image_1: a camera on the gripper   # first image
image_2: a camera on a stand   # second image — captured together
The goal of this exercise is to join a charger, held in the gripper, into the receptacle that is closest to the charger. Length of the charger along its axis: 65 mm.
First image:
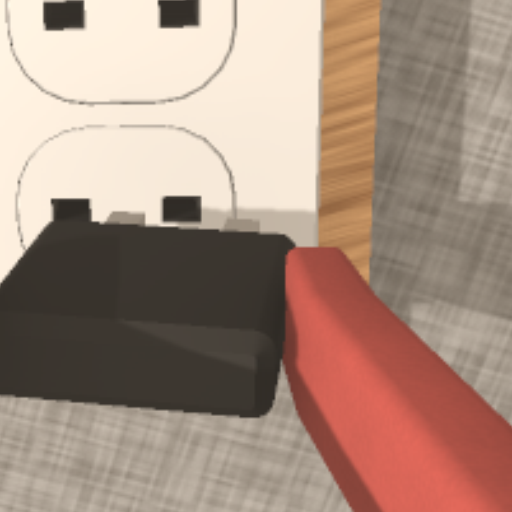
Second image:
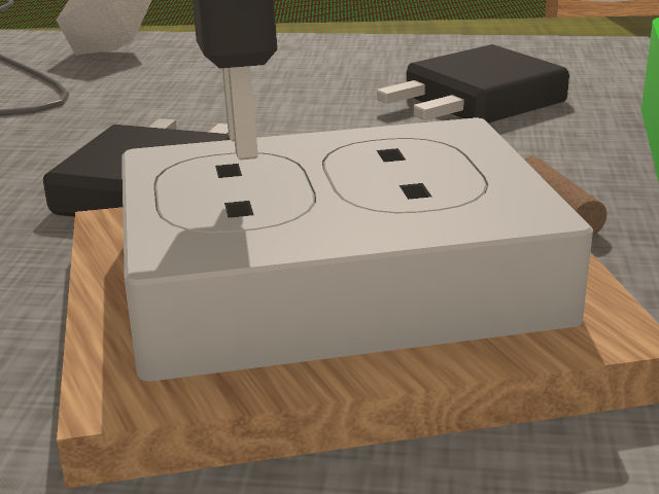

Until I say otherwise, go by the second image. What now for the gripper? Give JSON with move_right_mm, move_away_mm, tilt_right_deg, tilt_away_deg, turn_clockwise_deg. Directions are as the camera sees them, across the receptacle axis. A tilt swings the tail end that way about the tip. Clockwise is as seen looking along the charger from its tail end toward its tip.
{"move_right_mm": -2.6, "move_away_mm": 11.2, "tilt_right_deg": 1, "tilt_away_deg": -11, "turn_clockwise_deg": -1}
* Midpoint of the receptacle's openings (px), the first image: (126, 210)
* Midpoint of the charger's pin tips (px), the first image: (185, 224)
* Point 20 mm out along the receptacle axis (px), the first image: (126, 244)
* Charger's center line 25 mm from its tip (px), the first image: (163, 271)
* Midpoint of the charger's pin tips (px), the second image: (242, 147)
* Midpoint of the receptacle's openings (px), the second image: (233, 189)
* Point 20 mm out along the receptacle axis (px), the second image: (227, 104)
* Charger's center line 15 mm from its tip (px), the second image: (236, 75)
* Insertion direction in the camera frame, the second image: [0.02, 0.89, 0.46]
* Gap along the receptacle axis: 14.3 mm
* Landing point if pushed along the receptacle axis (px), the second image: (246, 208)
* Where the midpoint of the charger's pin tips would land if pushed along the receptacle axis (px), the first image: (182, 201)
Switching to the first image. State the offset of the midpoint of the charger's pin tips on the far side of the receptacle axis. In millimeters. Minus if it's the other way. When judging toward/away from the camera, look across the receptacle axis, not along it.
-1.1
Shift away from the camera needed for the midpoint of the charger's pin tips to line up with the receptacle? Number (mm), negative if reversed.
1.1
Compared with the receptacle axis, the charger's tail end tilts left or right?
Left
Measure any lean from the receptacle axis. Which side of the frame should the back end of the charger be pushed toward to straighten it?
Right
